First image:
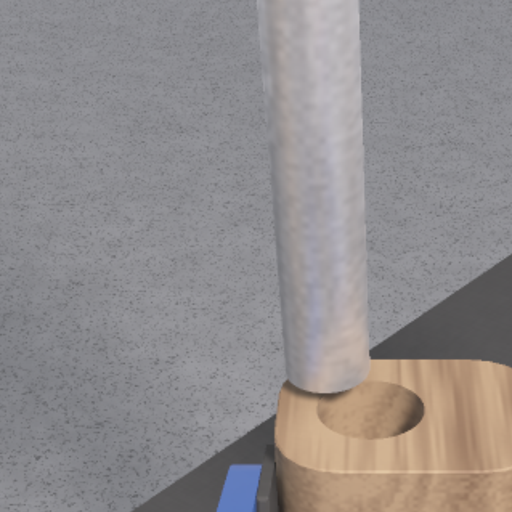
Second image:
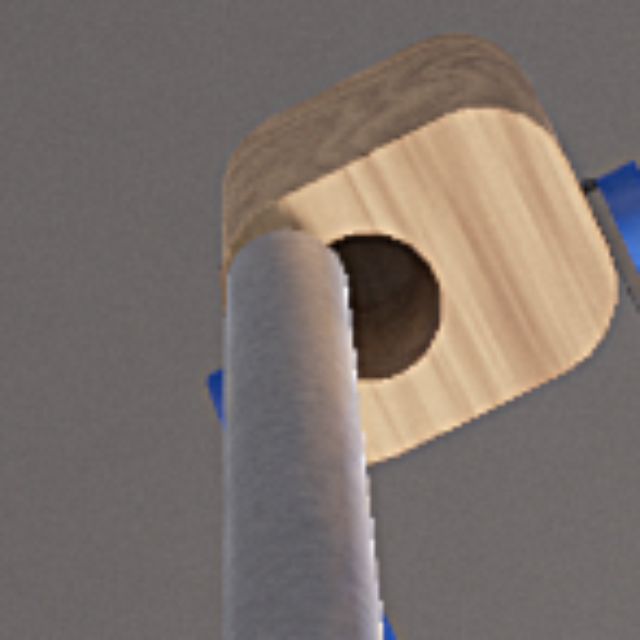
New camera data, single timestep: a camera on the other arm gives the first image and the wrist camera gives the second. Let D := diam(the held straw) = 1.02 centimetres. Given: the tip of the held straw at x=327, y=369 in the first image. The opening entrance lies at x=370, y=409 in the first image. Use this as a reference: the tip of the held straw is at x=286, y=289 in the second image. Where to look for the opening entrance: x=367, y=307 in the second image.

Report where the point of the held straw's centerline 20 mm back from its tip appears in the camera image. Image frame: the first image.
x=319, y=218
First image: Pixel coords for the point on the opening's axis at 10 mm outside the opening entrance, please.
x=370, y=335
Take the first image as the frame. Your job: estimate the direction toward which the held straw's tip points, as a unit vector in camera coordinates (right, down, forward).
[0.02, 0.80, 0.60]
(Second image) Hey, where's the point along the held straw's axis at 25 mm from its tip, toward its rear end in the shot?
x=290, y=376
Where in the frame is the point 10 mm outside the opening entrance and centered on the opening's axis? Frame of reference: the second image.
x=371, y=335
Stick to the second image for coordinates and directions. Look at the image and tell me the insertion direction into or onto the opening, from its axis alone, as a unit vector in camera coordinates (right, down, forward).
[-0.02, -0.41, 0.91]
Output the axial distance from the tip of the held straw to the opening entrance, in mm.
2.5
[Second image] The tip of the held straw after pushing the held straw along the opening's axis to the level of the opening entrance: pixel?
x=286, y=282
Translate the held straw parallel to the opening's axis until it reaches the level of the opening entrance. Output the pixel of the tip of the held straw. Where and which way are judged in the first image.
x=328, y=386
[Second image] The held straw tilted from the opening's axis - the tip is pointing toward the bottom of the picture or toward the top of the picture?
Up
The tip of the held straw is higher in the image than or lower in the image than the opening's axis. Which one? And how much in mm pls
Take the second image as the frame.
2.1 mm higher
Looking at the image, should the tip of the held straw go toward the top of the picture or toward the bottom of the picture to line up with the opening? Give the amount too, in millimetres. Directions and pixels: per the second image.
2.1 mm down
